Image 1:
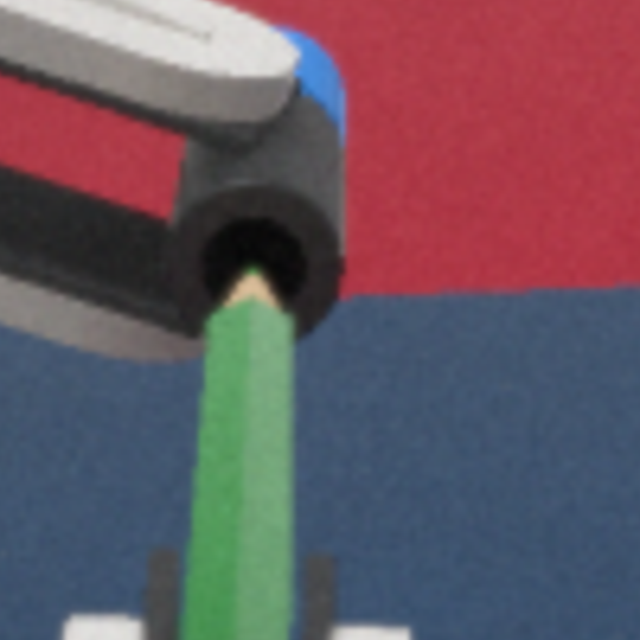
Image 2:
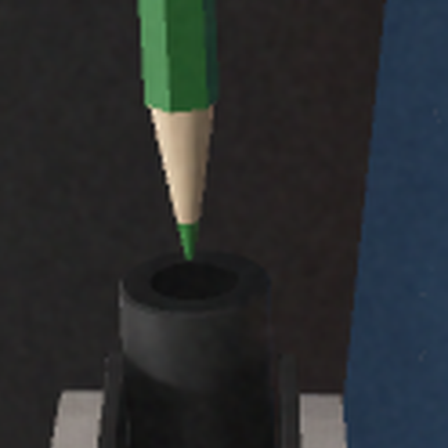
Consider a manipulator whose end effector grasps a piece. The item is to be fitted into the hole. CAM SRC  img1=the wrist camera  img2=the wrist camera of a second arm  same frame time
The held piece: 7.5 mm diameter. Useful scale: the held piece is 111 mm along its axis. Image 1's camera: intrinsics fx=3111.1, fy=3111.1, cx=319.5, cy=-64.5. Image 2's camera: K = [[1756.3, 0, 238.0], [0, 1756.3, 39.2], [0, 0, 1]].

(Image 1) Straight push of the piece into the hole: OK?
Yes. It's lined up and straight, so slide it straight in.
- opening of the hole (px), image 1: (253, 267)
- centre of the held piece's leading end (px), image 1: (253, 273)
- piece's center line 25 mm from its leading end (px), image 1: (248, 376)
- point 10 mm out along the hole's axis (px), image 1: (250, 305)
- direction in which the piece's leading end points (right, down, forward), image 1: [-0.01, -0.21, 0.98]
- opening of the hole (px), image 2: (194, 280)
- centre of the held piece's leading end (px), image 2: (190, 257)
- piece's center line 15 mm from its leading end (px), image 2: (183, 118)
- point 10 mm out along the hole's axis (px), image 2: (190, 189)
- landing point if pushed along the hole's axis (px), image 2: (191, 280)
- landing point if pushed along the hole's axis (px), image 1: (254, 263)
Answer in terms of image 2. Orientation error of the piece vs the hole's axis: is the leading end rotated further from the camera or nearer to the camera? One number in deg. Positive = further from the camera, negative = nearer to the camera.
-1
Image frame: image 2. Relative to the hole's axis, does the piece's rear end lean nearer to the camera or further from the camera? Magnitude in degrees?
1 degree further
